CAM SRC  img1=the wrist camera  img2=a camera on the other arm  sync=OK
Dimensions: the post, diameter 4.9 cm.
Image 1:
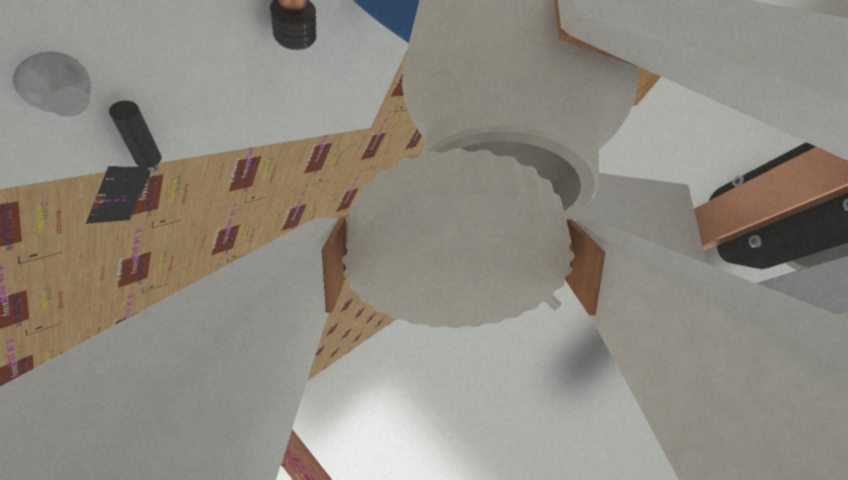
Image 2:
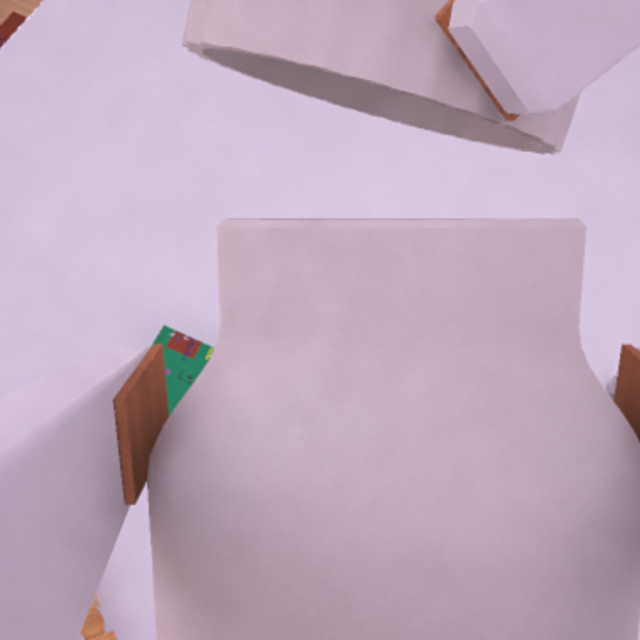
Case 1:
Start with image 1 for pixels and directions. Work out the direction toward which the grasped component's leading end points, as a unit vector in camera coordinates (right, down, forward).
[0.01, -0.78, 0.63]

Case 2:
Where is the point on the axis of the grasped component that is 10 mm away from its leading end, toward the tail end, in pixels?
(456, 262)

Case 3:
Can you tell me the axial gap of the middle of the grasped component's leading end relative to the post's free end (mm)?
16 mm

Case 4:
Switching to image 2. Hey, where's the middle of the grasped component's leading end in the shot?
(372, 102)

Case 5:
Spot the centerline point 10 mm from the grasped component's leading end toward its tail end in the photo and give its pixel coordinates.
(392, 30)

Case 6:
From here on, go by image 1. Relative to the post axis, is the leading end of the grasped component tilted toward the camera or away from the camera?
away

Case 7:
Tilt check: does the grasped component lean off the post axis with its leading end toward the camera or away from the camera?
away

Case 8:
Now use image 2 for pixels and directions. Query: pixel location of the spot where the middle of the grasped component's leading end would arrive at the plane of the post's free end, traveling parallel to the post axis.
(371, 218)

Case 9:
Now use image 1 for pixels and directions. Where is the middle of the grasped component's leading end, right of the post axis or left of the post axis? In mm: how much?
left, 12 mm

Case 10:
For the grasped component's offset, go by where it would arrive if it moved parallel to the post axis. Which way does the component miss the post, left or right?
left

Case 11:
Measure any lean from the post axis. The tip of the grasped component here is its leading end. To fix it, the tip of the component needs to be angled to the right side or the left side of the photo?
It needs to be angled to the right side.

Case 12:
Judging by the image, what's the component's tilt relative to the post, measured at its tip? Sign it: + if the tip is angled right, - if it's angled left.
-9°

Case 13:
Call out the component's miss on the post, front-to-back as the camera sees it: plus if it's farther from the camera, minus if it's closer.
-2 mm

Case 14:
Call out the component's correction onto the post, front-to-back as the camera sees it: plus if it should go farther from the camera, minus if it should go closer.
+2 mm

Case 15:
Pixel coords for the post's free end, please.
(504, 188)

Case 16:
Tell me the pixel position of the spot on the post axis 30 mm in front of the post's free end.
(494, 288)

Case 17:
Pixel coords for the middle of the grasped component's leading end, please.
(454, 231)

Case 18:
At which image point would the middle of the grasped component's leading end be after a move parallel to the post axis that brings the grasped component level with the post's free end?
(462, 180)

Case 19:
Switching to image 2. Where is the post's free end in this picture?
(398, 218)

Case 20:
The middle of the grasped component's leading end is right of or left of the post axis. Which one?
left
